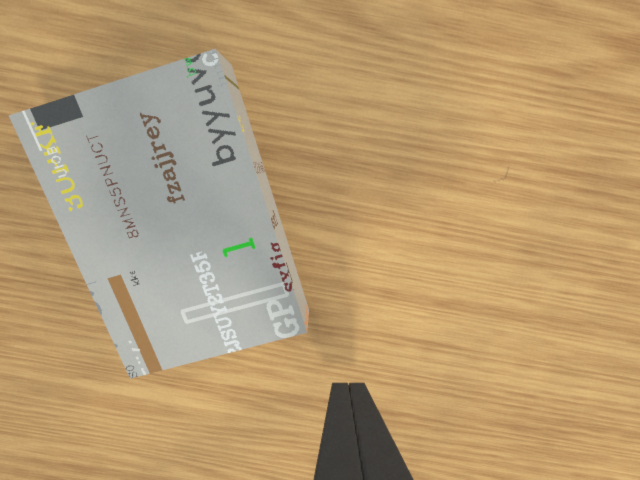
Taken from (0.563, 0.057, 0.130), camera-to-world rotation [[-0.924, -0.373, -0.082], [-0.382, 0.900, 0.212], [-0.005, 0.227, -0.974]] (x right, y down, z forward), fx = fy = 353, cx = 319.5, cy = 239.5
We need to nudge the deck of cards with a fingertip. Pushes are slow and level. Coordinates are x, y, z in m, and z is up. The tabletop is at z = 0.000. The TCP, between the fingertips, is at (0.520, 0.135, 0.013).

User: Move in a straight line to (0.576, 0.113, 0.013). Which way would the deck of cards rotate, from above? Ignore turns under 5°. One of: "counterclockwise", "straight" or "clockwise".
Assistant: straight

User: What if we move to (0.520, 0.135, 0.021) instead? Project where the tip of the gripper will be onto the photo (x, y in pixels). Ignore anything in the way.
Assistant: (349, 410)

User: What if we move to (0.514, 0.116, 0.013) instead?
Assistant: (383, 360)

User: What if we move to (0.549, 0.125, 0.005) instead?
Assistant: (287, 338)
